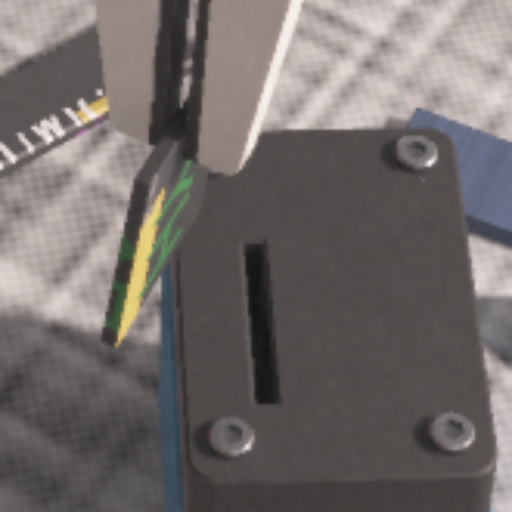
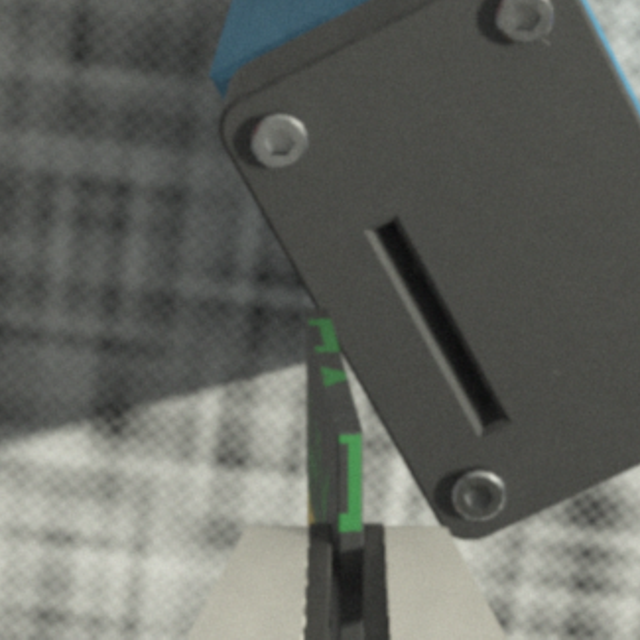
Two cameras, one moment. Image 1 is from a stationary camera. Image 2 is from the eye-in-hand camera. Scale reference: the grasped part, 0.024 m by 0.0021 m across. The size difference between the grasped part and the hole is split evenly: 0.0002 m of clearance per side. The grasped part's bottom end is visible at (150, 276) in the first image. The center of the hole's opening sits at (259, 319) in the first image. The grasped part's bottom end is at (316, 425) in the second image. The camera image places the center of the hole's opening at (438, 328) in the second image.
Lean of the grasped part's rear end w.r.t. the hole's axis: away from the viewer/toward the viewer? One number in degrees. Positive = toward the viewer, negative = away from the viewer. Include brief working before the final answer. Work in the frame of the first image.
If it were straight, the grasped part would be seen about 36° from end-on
It's seen about 37° from end-on
Its rear end leans 37 - 36 = 1° away from the viewer, so its leading end points toward the viewer
So: -1

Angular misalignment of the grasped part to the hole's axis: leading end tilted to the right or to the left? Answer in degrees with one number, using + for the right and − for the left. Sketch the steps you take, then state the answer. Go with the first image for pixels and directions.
Leading end at (150, 276)
30 mm back along its center line: (184, 123)
If it were straight, that would be at (152, 122)
The difference has a component of 31.4 px to the right
At about 8.55 px/mm, that's 31.4 / 8.55 = 3.7 mm
Its rear end leans asin(3.7 / 30) = 7° that way, so its leading end points to the left
So: -7

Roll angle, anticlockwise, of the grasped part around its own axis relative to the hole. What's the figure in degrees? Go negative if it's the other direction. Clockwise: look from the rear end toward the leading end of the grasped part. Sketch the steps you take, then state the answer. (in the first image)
Across its leading end, its midline runs from (142, 273) to (158, 280)
Matched to the hole, that would run from (141, 276) to (158, 277)
So it's rolled about 28° clockwise
So: -28

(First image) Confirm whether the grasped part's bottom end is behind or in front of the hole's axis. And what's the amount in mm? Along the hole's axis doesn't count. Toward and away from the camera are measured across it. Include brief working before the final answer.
The first image: leading end at (150, 276), hole at (259, 319)
The second image: leading end at (316, 425), hole at (438, 328)
Let g be the gap along the axis, d the offset away from the first image's camera, and s the offset to the right in the first image
s ≈ -13.7 mm
In the first image it looks 4.3 mm out along the axis: 0.58 g + 0.81 d + 0.02 s = 4.3
In the second image it looks 8.2 mm out along the axis: 0.38 g - 0.89 d - 0.27 s = 8.2
Solving: g = 9.4 mm, d = -1.1 mm
So: 1.1 mm in front
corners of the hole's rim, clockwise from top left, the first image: (243, 241), (262, 240), (275, 401), (255, 401)
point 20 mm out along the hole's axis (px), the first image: (264, 221)
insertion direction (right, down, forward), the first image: [0.01, 0.74, 0.68]
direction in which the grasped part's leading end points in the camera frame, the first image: [-0.11, 0.73, 0.67]
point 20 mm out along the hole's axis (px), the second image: (447, 411)
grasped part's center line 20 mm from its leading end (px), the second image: (336, 510)
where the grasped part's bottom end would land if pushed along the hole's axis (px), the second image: (319, 386)
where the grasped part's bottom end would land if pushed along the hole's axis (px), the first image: (149, 321)

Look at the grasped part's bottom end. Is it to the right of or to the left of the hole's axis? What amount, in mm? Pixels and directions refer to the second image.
12.3 mm left

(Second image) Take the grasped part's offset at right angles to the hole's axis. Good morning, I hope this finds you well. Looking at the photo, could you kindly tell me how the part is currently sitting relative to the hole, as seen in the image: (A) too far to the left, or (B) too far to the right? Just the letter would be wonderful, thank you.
A
